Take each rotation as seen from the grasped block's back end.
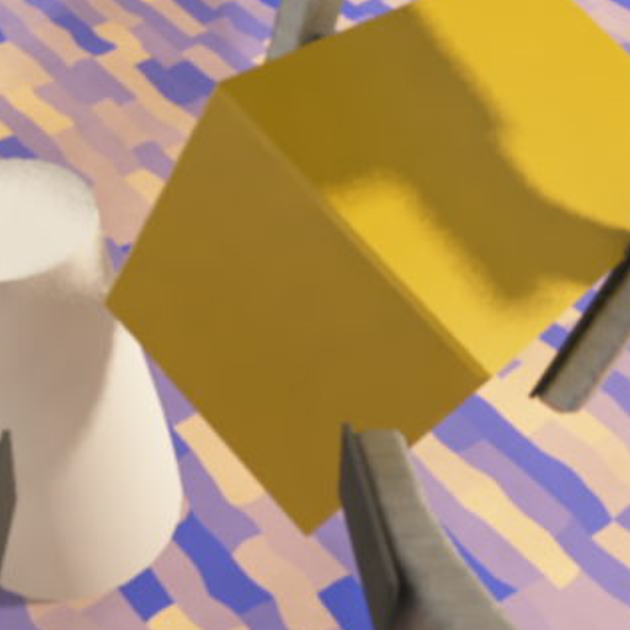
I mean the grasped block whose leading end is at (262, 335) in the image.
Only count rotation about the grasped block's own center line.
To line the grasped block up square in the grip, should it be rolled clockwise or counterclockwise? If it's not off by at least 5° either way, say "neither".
clockwise
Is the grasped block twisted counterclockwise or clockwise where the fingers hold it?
counterclockwise
